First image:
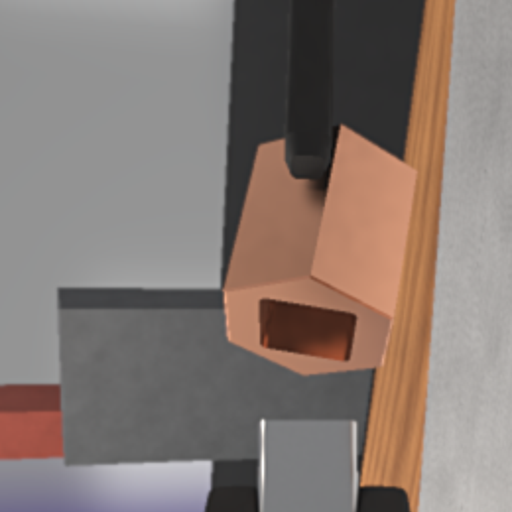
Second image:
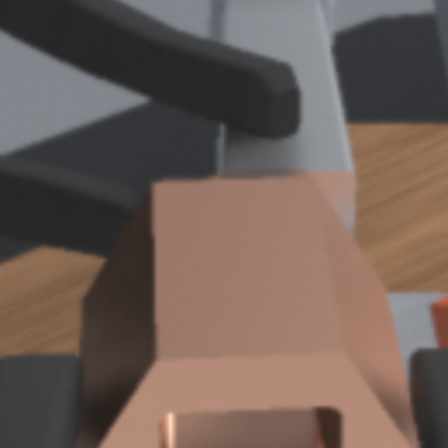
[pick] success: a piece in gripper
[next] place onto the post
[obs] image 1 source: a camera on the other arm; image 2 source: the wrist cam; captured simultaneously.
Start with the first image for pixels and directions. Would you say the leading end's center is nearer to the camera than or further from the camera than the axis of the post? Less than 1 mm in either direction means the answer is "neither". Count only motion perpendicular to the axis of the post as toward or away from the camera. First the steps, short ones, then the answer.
The first image: leading end at [306, 331], post at [307, 437]
The second image: leading end at [234, 291], post at [285, 233]
Let g be the gap along the axis, d the offset away from the first image's camera, and s the offset to the right in the first image
s ≈ -0.2 mm
In the first image it looks 14.6 mm out along the axis: 0.93 g - 0.36 d = 14.6
In the second image it looks -4.8 mm across the axis (right is positive): 0.99 d - 0.1 s = -4.8
Solving: g = 13.8 mm, d = -4.9 mm
=> nearer
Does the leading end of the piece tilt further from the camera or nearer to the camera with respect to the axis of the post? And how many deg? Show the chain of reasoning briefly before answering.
Leading end at [306, 331]
20 mm back along its center line: [330, 213]
If it were straight, that would be at [306, 207]
The difference has a component of 4.5 px further from the camera
At about 4.15 px/mm, that's 4.5 / 4.15 = 1.1 mm
Its tail end leans asin(1.1 / 20) = 3° that way, so its leading end points nearer to the camera
=> nearer, 3°
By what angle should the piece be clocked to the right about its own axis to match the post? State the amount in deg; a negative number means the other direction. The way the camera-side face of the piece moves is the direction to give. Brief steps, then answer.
Across its leading end, its midline runs from [225, 317] to [387, 345]
Matched to the post, that would run from [225, 319] to [388, 343]
So it's rolled about 2° to the right
=> -2
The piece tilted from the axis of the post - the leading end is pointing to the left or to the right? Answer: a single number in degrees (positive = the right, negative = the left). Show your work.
Leading end at [306, 331]
20 mm back along its center line: [330, 213]
If it were straight, that would be at [306, 207]
The difference has a component of 23.5 px to the right
At about 6.91 px/mm, that's 23.5 / 6.91 = 3.4 mm
Its tail end leans asin(3.4 / 20) = 10° that way, so its leading end points to the left
=> -10
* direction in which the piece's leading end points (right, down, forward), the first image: [-0.17, 0.91, -0.38]
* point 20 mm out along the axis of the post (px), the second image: [292, 325]
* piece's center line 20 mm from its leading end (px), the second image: [248, 440]
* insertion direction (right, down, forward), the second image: [-0.02, -0.42, 0.91]
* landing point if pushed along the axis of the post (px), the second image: [234, 231]
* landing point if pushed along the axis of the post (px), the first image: [306, 424]
